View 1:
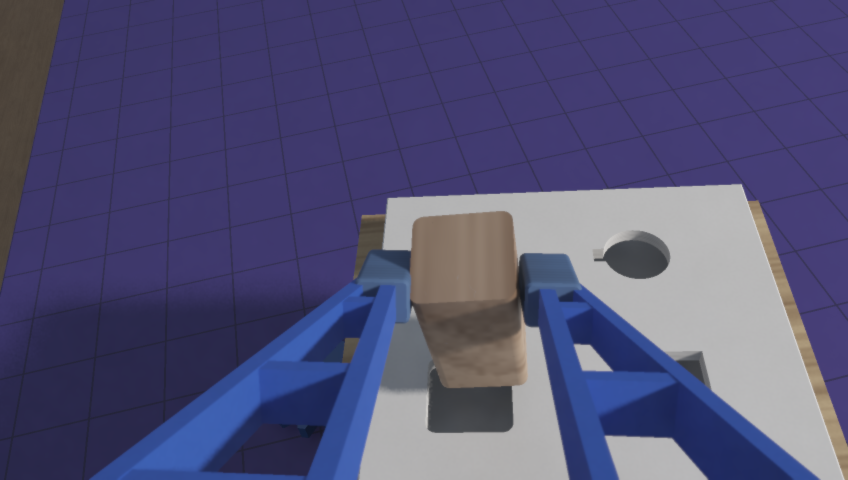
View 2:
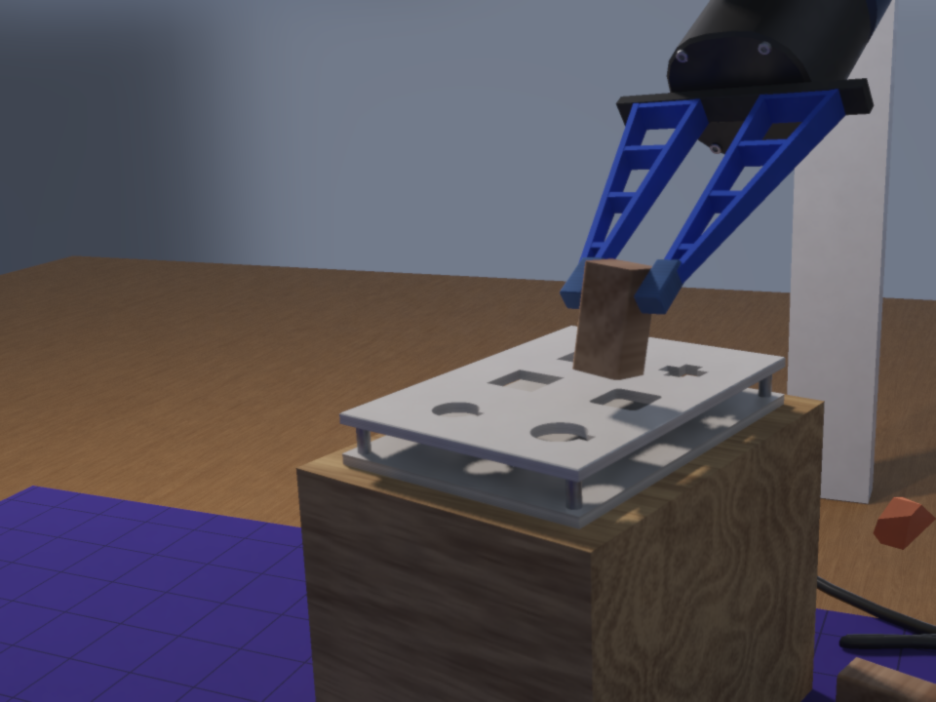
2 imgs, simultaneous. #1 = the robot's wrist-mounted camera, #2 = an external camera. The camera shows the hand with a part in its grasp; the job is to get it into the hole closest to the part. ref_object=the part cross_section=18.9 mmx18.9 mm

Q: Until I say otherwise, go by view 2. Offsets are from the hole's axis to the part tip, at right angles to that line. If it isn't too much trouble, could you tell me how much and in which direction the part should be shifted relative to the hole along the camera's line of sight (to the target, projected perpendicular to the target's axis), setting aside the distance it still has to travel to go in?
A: 2.6 mm away from the camera

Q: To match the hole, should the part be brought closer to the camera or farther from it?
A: Farther

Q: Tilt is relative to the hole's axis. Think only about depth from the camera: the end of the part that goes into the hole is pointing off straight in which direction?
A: Toward the camera

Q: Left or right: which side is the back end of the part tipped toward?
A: Right

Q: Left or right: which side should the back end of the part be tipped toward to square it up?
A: Left

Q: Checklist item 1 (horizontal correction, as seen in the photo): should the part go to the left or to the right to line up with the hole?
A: Right

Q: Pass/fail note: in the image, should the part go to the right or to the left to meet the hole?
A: To the right
